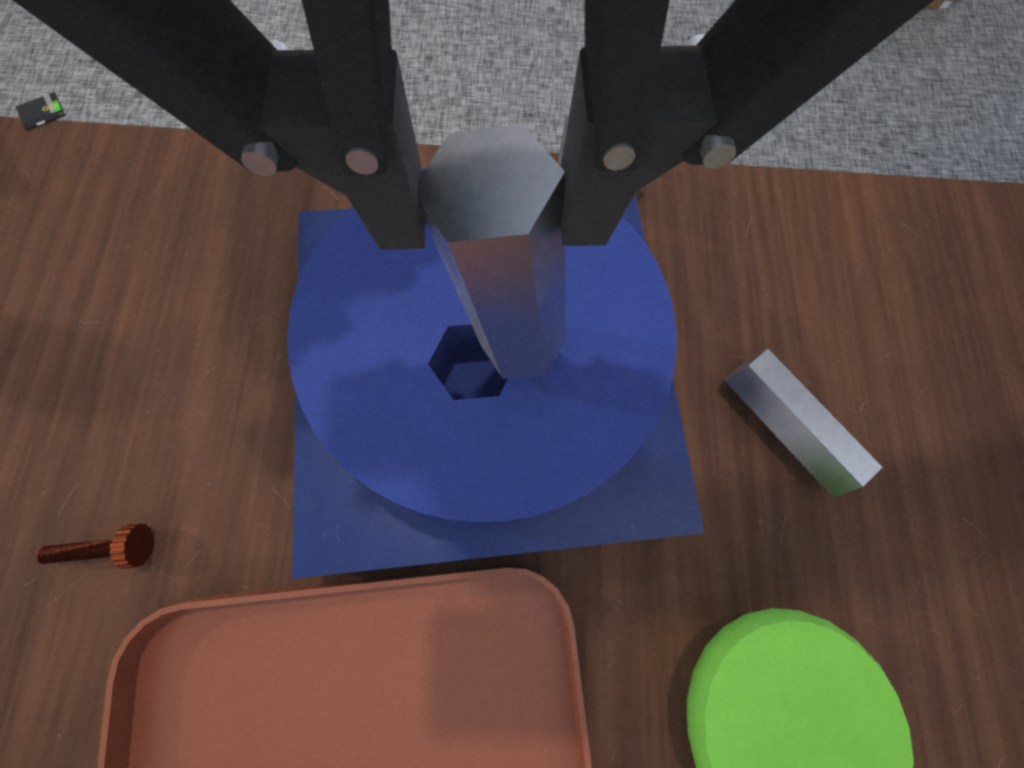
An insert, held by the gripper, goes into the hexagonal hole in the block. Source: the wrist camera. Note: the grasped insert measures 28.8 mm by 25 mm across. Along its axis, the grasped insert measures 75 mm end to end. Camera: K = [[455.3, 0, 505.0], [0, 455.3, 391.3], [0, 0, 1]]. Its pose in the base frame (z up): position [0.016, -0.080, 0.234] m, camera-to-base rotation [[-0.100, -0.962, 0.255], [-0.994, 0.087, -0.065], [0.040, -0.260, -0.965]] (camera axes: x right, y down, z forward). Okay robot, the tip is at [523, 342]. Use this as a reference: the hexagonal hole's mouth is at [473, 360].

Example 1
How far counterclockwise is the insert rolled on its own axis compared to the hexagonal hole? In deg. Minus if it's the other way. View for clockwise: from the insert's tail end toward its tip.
-4

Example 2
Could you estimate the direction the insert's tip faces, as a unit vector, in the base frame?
[-0.06, -0.16, -0.98]

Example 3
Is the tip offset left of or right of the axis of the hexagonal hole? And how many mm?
16.8 mm right

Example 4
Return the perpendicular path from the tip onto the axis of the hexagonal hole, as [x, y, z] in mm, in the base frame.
[-1.9, 17.4, 0.0]

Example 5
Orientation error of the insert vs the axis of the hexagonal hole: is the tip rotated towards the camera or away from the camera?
Towards

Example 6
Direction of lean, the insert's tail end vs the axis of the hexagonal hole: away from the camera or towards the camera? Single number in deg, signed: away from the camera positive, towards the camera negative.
2

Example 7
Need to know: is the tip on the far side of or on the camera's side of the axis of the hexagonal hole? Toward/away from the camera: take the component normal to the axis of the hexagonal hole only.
Far side

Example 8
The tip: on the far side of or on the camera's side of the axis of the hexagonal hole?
Far side

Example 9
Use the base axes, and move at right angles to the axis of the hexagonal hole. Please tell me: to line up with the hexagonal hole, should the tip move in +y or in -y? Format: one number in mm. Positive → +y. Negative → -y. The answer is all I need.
17.4

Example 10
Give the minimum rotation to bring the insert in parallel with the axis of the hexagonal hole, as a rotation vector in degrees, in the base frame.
[9, -3, 0]

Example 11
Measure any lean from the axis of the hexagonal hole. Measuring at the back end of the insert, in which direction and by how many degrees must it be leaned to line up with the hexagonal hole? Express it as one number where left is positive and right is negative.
-10°

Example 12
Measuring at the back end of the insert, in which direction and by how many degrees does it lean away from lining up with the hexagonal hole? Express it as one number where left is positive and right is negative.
+10°
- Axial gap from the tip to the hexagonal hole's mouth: 8.5 mm
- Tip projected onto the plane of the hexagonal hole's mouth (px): [521, 351]
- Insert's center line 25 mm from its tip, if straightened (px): [529, 310]
